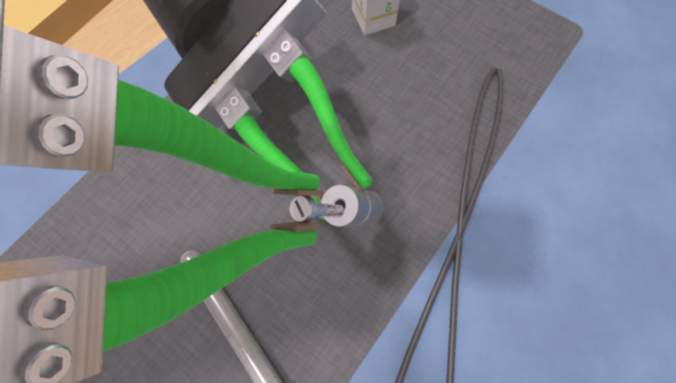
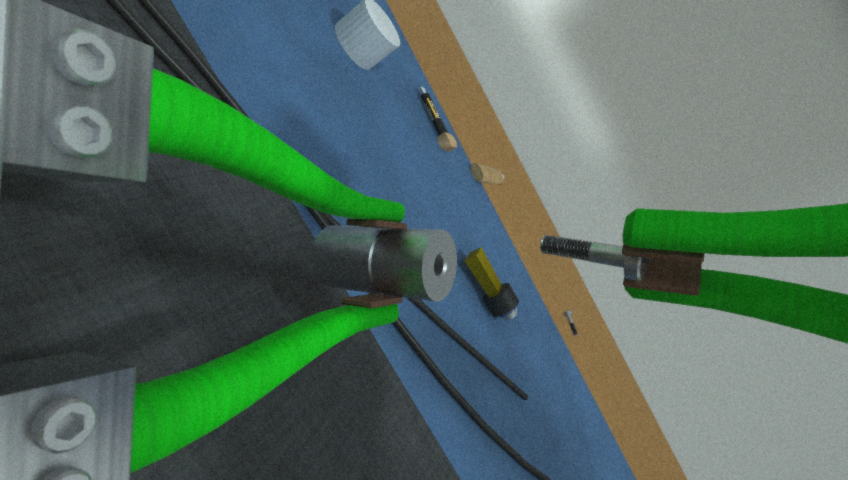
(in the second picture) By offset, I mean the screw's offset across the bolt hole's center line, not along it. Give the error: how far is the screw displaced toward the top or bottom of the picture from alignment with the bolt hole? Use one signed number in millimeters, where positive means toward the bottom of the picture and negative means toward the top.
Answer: -7.3 mm
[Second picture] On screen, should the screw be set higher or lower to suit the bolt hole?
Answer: lower
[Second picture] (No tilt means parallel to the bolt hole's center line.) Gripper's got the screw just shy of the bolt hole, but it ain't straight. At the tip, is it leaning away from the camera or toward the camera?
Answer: Away
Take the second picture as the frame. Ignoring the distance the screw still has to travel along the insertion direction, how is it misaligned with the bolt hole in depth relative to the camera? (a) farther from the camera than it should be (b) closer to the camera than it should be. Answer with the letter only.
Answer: a
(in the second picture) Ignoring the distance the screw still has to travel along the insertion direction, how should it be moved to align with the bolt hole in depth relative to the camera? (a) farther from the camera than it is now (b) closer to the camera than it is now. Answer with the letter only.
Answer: b
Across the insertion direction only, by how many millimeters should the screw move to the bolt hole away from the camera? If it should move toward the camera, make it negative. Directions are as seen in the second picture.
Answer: -9.2 mm
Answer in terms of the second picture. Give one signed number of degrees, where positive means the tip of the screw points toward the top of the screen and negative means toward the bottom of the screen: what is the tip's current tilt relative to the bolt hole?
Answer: 6.3
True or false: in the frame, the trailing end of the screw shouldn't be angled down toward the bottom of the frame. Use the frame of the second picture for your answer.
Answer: True
